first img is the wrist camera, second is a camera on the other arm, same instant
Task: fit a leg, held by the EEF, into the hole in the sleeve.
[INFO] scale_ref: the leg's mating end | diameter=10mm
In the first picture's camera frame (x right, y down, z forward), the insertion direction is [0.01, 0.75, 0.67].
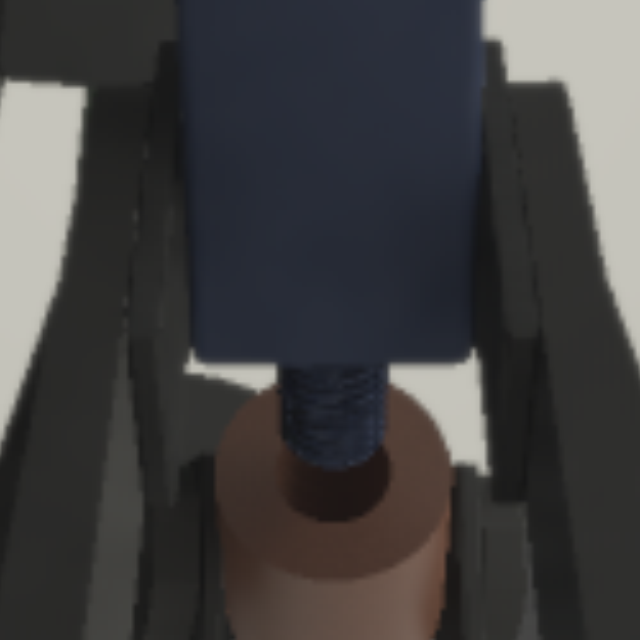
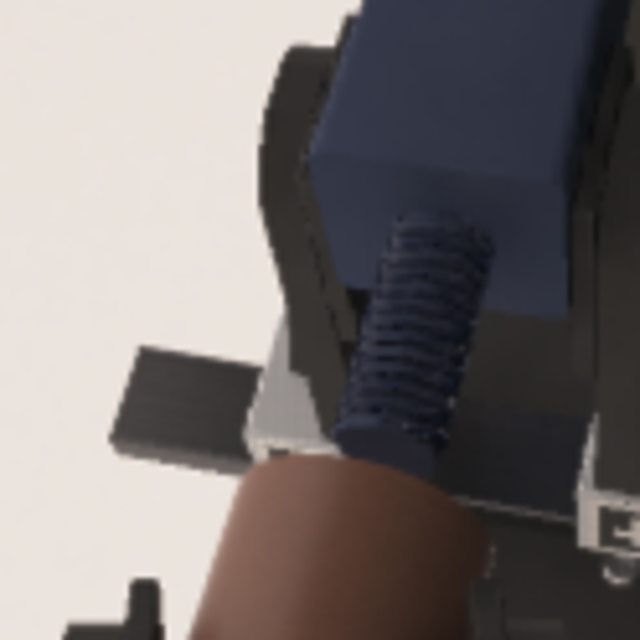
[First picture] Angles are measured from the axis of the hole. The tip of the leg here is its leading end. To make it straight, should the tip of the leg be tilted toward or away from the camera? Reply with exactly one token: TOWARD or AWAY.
AWAY
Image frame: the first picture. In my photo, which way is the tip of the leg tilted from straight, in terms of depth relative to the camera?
Toward the camera
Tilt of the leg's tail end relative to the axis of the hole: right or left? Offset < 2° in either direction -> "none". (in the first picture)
none
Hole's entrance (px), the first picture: [333, 469]
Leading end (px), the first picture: [333, 426]
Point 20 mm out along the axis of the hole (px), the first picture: [332, 342]
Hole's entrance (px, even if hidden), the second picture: [364, 525]
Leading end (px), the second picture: [385, 452]
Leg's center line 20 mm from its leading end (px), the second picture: [439, 252]
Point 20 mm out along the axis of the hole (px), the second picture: [421, 330]
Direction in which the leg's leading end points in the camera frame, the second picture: [-0.25, 0.91, -0.34]
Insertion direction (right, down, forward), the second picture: [-0.26, 0.86, -0.43]
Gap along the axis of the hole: 7.3 mm
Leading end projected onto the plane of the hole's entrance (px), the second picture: [364, 525]
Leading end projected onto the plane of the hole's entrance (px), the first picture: [333, 469]
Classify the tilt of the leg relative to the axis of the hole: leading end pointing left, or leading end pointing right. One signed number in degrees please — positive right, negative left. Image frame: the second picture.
1
